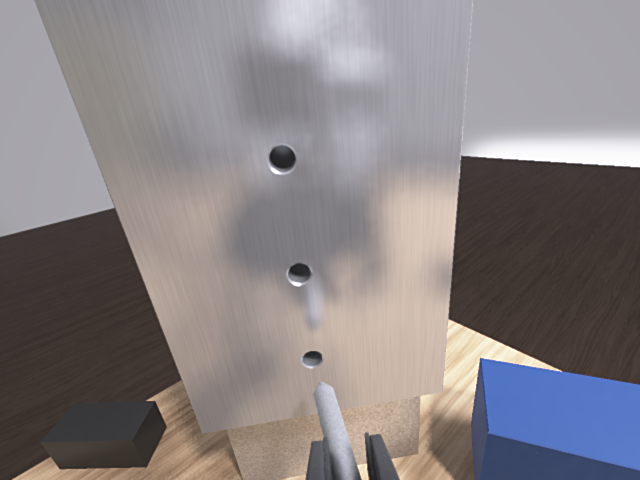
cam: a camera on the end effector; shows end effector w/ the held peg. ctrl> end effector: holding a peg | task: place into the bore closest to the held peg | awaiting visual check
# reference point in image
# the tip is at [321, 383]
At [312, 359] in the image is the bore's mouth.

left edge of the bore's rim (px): [302, 361]
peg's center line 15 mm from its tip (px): [332, 425]
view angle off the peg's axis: 45 deg
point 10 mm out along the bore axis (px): [315, 382]
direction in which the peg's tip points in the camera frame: [-0.20, -0.33, 0.92]
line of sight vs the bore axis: 45 deg
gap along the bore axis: 12.8 mm
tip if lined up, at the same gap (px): [316, 390]
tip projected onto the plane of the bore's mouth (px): [316, 353]

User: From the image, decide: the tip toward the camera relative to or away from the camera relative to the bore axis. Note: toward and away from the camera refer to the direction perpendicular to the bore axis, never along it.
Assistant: toward

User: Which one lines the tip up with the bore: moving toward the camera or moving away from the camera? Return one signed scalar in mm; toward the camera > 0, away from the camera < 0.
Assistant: -2.4

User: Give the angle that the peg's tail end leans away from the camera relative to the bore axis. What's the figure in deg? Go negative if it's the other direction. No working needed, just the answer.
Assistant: -3

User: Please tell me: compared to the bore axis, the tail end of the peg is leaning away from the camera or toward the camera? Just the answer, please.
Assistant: toward

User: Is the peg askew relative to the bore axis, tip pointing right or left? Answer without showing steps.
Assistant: left

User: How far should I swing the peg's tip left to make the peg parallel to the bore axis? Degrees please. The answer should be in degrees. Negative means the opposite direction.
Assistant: -6
